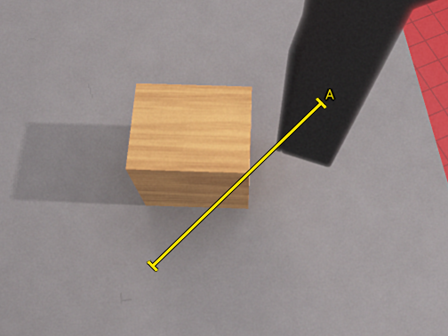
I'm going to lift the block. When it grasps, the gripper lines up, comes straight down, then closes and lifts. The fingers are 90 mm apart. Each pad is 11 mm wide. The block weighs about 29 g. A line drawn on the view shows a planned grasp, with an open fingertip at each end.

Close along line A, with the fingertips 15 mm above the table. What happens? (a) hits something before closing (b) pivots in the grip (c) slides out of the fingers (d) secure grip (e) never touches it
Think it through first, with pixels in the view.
Open fingertips: (152, 266) and (321, 103)
Way in: clear.
The fingers overlap it by 21 mm from their tips.
They meet a corner or a slope.
That's too steep for friction to hold.
Answer: c
